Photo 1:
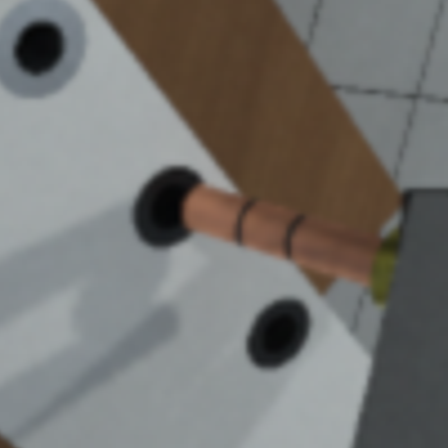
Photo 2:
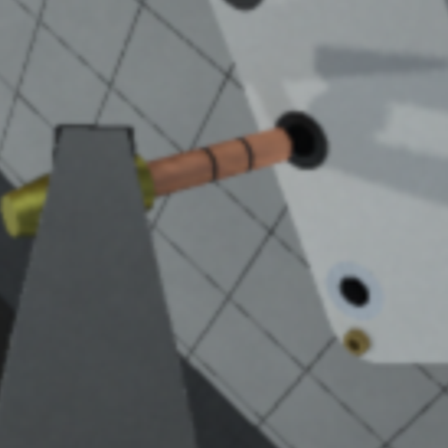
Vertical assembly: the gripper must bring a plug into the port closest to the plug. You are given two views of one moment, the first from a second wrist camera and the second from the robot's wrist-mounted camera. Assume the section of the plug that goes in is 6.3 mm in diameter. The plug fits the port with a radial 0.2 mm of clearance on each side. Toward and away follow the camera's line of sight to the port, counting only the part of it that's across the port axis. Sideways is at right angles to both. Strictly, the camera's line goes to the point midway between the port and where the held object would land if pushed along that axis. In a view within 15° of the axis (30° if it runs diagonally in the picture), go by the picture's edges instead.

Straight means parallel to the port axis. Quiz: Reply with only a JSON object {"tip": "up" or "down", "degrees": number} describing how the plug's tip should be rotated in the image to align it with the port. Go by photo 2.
{"tip": "up", "degrees": 16}
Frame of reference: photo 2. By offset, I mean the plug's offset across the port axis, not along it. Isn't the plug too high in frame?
Yes
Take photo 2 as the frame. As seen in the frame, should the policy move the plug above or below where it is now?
Below
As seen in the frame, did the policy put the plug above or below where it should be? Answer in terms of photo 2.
Above
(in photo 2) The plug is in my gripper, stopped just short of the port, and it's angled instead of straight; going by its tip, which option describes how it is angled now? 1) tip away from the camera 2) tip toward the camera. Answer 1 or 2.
2
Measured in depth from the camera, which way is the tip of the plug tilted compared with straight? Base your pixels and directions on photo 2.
Toward the camera
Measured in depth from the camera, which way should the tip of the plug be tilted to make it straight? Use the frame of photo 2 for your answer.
Away from the camera
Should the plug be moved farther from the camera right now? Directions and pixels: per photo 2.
No
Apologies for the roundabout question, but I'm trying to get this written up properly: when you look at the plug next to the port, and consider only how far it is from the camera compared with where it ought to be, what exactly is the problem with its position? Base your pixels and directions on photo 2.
It's too far from the camera
